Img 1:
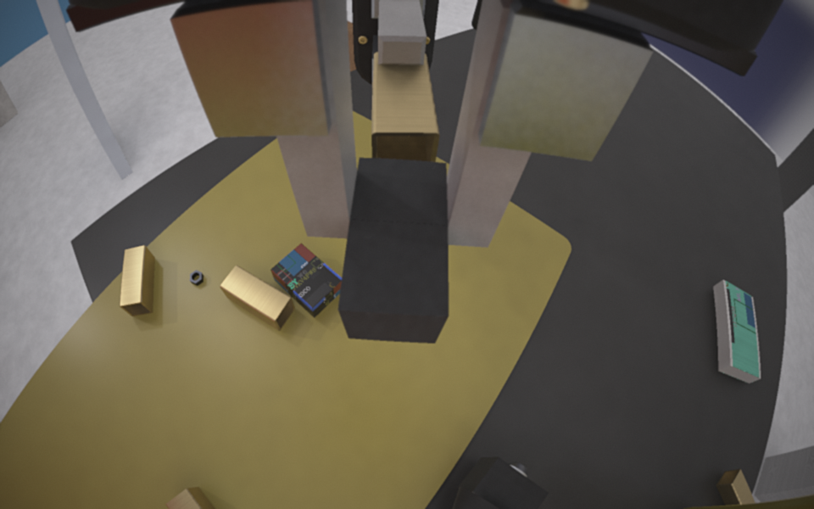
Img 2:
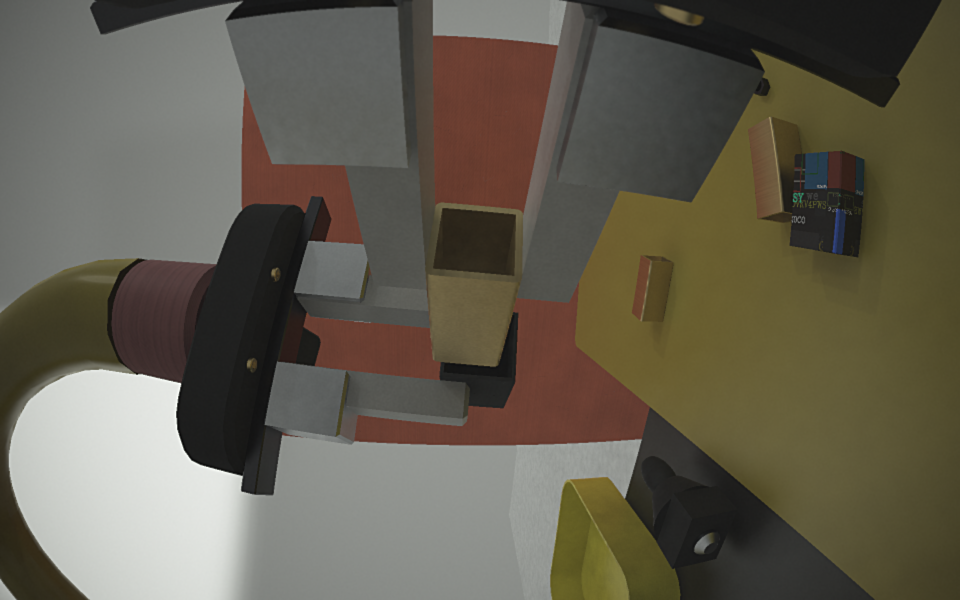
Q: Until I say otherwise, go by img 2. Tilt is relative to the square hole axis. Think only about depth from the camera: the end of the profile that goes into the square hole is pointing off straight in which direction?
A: Toward the camera
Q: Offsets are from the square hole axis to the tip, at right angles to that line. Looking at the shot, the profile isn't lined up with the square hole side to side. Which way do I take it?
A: Right
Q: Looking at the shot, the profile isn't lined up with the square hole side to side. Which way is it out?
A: Left
